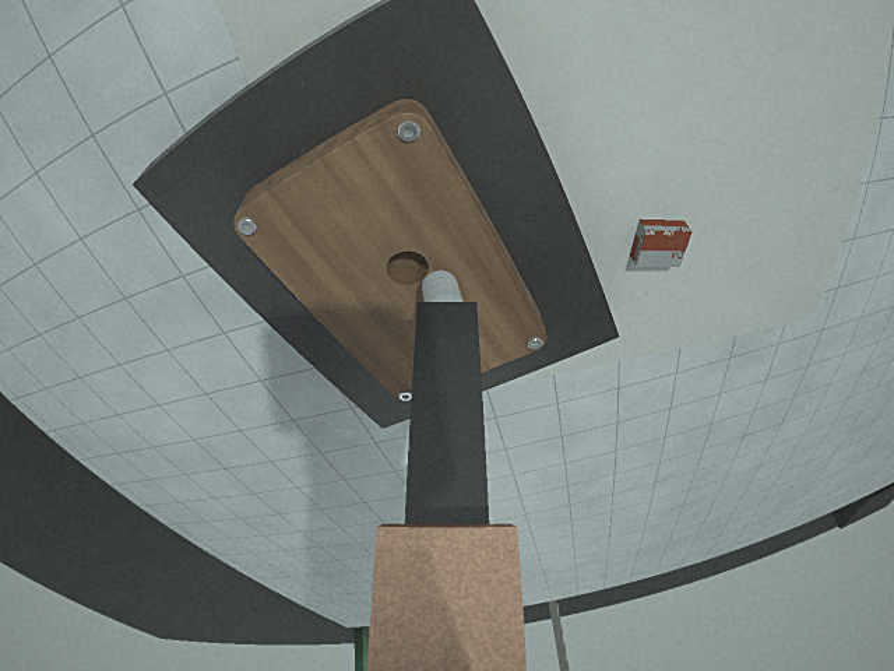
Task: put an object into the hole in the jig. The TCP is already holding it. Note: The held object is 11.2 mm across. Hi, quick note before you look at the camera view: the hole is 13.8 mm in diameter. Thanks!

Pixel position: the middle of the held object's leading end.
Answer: (439, 286)
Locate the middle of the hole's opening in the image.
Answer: (407, 268)
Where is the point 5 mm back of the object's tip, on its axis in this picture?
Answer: (441, 294)
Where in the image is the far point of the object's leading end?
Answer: (440, 301)
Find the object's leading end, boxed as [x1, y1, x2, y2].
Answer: [422, 270, 457, 301]
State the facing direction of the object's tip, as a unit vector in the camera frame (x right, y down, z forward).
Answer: [-0.13, -0.57, 0.81]
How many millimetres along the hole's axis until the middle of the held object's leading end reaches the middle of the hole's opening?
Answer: 9 mm
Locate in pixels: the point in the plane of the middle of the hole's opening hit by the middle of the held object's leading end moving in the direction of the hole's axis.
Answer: (437, 268)
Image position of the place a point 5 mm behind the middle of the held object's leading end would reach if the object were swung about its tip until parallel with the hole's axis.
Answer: (440, 296)
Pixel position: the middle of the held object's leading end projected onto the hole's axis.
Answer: (408, 286)
